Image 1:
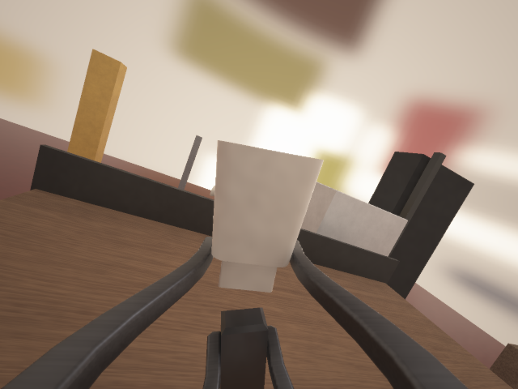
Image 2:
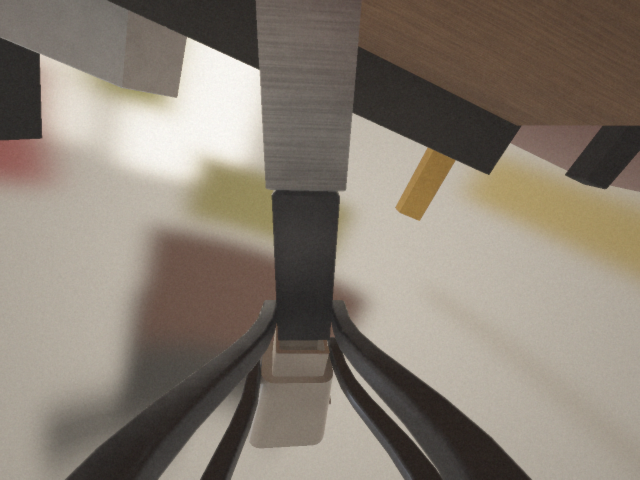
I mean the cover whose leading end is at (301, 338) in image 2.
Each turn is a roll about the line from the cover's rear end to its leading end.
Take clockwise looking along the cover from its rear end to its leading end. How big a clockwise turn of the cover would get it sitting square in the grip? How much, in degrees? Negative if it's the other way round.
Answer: 4
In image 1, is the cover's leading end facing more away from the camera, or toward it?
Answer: Away
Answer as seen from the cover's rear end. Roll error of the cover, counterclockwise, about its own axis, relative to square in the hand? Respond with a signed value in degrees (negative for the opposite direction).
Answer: 4
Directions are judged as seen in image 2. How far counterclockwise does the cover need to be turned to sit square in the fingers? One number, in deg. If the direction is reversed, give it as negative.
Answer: 4
